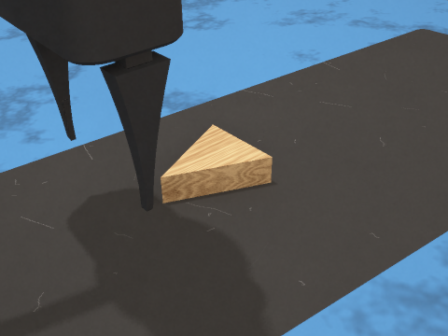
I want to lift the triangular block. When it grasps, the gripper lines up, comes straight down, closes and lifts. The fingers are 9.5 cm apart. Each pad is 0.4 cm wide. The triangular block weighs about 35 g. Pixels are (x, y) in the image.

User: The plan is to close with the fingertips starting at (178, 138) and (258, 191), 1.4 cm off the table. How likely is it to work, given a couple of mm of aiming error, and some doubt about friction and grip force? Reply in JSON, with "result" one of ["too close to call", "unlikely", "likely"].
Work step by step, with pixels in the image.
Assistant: Way in: clear.
The fingers overlap it by 0.9 cm from their tips.
Width at the pads: 4.3 cm
Once gripped, the pads press on it about 25° from head-on.
Weight: about 35 g
Center of mass: (216, 164), 0.2 cm horizontally from the middle of where it's gripped
The pads can hold that.
Answer: {"result": "likely"}
